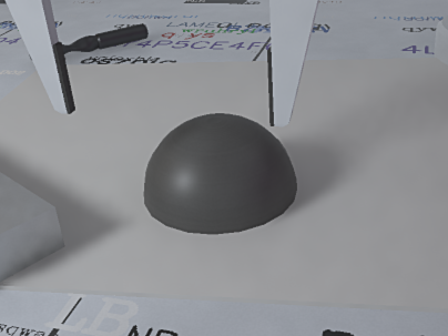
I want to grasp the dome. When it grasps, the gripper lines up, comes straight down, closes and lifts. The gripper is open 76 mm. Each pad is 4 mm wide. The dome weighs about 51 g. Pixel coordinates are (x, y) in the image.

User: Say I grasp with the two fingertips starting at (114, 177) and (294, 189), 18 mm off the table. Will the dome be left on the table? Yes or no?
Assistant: Yes
